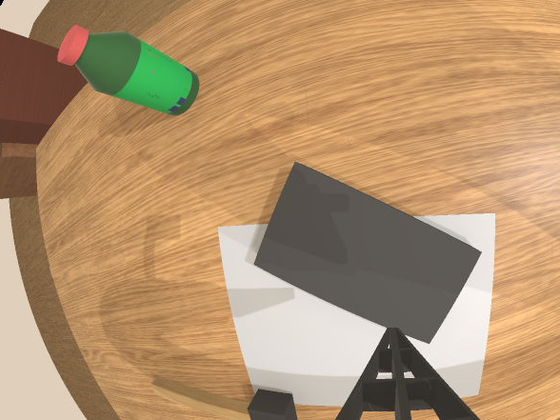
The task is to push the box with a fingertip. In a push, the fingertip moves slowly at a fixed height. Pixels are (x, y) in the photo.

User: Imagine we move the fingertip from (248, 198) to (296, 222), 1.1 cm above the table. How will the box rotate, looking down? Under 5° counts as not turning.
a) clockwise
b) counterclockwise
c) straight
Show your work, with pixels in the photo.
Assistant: In the photo, it goes mostly right.
The center of mass is at (366, 256).
The push's line passes through the center of mass.
Pushing right, through the center of mass, slides it with almost no turn.
Answer: c
